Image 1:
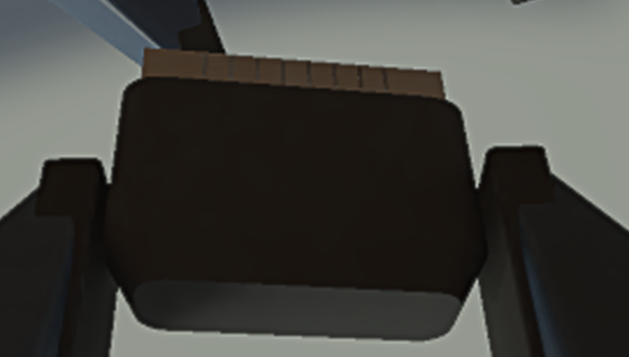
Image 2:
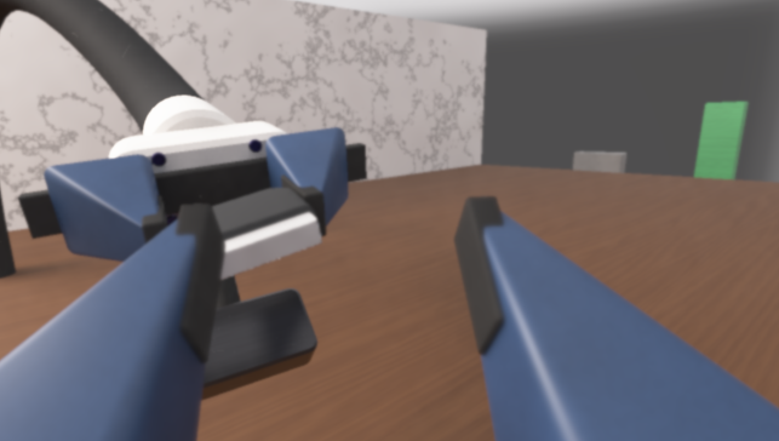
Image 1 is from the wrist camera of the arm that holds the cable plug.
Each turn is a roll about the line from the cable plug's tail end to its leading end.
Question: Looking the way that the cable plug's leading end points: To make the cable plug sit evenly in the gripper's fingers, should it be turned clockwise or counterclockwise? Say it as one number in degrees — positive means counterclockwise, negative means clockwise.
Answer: 8

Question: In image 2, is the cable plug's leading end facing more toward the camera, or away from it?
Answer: Toward
